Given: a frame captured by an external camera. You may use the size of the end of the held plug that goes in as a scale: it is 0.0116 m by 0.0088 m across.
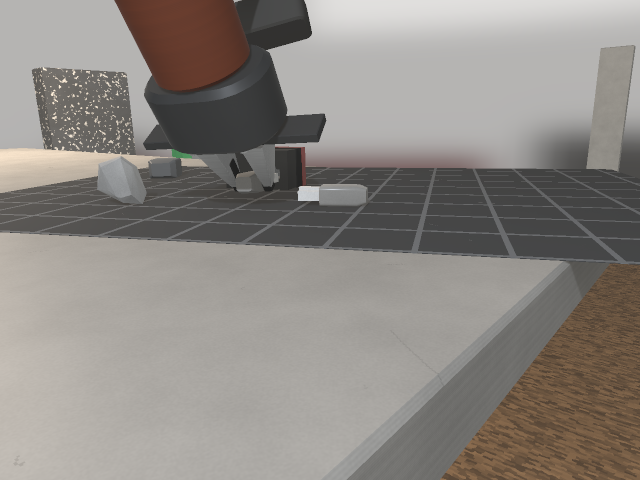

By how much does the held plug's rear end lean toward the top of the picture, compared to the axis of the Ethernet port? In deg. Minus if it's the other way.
+1
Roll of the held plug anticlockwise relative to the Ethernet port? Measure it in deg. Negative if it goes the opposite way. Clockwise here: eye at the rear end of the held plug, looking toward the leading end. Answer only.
+2
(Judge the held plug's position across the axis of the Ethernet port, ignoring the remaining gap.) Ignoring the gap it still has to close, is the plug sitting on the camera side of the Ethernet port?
Yes
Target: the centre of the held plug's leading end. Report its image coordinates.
(271, 177)
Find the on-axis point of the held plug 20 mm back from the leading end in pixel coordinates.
(260, 180)
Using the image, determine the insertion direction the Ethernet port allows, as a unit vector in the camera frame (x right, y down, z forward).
[0.34, -0.24, 0.91]
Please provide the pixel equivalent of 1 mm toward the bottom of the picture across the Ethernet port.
1.2
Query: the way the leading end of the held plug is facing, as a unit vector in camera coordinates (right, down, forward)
[0.30, -0.22, 0.93]
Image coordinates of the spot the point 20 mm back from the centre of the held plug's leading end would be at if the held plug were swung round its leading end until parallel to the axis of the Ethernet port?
(259, 180)
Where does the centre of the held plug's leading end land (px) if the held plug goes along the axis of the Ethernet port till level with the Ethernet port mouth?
(288, 172)
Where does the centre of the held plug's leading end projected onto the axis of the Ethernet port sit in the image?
(254, 178)
